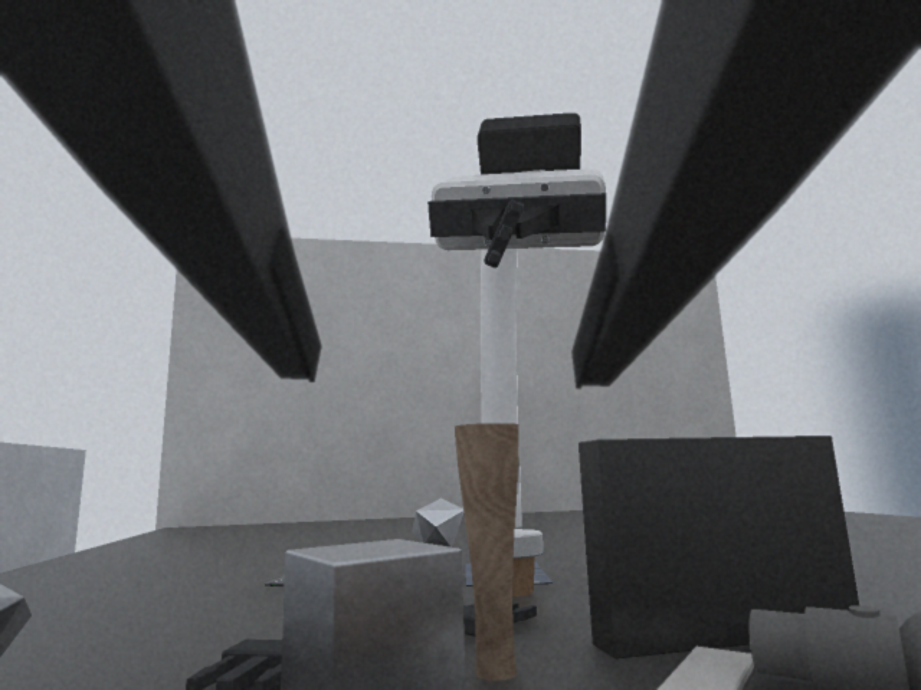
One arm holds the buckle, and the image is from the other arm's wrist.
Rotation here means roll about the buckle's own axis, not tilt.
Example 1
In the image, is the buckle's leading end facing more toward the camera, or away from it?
toward

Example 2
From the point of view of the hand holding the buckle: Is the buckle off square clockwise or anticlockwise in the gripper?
anticlockwise

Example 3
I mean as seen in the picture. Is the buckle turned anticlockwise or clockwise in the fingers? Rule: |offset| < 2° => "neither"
clockwise

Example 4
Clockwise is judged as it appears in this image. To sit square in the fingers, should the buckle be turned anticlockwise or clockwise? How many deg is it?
anticlockwise, 25°
